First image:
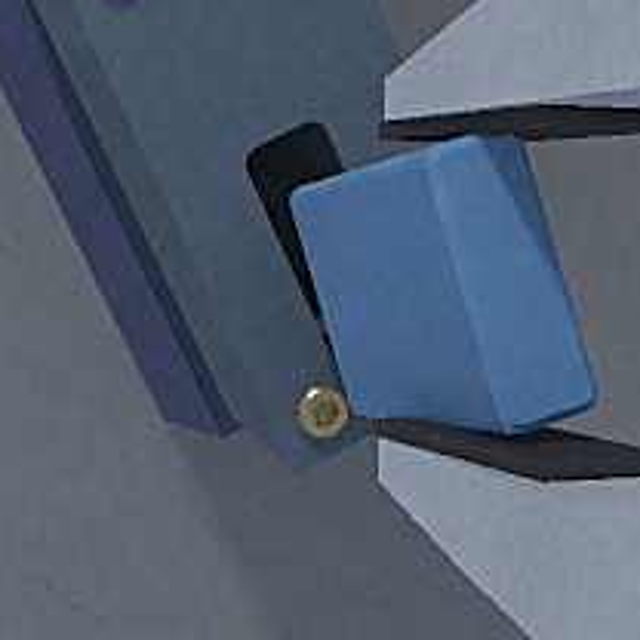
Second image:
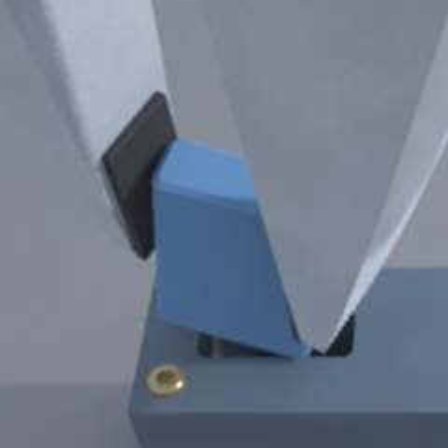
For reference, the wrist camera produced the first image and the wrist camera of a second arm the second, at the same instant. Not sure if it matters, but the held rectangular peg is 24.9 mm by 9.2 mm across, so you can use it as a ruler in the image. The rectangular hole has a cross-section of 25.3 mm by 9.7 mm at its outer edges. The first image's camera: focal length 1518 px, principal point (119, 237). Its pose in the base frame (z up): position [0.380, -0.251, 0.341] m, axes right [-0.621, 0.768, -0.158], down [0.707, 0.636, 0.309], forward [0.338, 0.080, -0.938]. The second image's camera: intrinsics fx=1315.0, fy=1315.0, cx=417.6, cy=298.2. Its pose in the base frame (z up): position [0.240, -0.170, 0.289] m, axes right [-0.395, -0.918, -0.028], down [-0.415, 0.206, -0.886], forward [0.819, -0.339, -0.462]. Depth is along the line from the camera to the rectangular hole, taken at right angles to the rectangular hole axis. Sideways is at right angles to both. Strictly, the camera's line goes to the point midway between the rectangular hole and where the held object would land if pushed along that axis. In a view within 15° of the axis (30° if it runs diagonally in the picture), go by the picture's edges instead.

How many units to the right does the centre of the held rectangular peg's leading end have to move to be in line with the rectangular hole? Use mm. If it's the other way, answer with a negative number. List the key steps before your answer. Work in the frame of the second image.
Leading end at (240, 319), rectangular hole at (276, 333)
Gap along the axis ≈ 3.4 mm
Pushed straight in, it lands at (243, 332)
Its miss has a component of 32.7 px to the left
Scale that way ≈ 6.22 px/mm
Offset = 32.7 / 6.22 = 5.3 mm
Answer: 5.3
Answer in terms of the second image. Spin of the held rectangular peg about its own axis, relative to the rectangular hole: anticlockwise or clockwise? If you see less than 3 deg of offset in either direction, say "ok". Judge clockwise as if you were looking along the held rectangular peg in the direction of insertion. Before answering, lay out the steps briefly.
Across its leading end, its midline runs from (170, 300) to (309, 338)
Matched to the rectangular hole, that would run from (167, 312) to (312, 326)
So it's rolled about 11° clockwise
Answer: Clockwise
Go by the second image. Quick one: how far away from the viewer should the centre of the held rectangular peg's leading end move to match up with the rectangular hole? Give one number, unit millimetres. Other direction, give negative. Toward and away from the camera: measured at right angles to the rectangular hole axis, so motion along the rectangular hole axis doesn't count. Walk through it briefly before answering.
The second image: leading end at (240, 319), rectangular hole at (276, 333)
The first image: leading end at (356, 293), rectangular hole at (327, 241)
Let g be the gap along the axis, d the offset away from the second image's camera, and s the offset to the right in the second image
s ≈ -5.3 mm
In the second image it looks 3.4 mm out along the axis: 0.63 g + 0.78 d + 0.02 s = 3.4
In the first image it looks 3.8 mm across the axis (down is positive): 0.91 d - 0.42 s = 3.8
Solving: g = 3.4 mm, d = 1.7 mm
Answer: -1.7
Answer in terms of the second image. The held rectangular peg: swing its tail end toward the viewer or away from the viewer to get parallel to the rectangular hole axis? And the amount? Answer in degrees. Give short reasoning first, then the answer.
If it were straight, the held rectangular peg would be seen about 40° from end-on
It's seen about 32° from end-on
Its tail end leans 40 - 32 = 8° toward the viewer, so its leading end points away from the viewer
Answer: Away, 8 deg
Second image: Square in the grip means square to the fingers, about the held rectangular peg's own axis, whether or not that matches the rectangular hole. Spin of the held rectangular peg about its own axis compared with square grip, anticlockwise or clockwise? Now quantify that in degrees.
Anticlockwise, 17 deg
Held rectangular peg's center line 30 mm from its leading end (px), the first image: (483, 281)
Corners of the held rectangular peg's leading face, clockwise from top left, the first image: (293, 197), (357, 178), (419, 387), (356, 408)
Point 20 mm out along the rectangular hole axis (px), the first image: (399, 271)
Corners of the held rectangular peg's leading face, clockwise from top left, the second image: (178, 282), (315, 320), (303, 358), (162, 319)
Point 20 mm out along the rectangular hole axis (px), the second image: (260, 252)
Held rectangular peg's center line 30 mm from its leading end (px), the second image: (245, 207)
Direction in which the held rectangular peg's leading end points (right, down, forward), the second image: [-0.14, 0.54, 0.83]
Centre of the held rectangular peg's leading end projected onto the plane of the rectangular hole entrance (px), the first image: (345, 287)
